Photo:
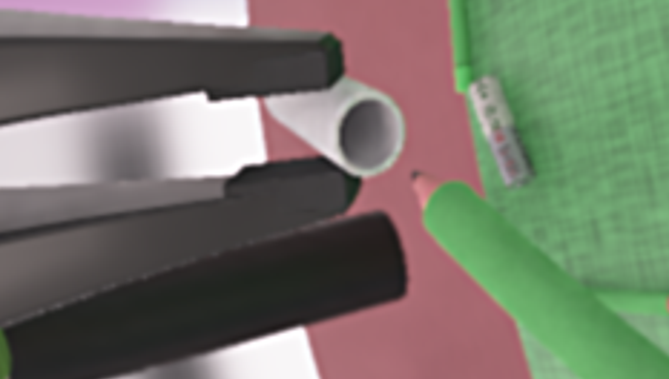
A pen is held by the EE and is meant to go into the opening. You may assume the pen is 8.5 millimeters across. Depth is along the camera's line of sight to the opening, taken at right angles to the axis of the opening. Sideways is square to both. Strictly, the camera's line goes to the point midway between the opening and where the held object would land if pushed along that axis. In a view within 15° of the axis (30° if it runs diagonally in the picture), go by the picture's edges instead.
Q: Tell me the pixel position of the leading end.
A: (413, 173)
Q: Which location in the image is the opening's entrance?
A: (369, 134)
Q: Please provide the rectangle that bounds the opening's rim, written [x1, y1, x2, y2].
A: [338, 98, 399, 169]
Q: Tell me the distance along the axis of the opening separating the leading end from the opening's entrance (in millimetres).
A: 26 mm
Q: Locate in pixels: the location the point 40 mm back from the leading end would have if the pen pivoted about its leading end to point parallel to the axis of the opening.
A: (556, 251)
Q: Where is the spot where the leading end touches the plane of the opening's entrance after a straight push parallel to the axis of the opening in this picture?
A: (354, 138)
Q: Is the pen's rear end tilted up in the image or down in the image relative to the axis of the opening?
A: down
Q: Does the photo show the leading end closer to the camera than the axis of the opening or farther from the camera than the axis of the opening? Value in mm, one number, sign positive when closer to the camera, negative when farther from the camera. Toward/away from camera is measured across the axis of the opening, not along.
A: 2
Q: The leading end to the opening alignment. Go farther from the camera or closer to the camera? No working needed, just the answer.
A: farther
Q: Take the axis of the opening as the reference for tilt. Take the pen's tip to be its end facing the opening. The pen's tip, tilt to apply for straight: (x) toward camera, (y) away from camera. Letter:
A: y
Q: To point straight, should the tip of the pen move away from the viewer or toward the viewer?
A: away
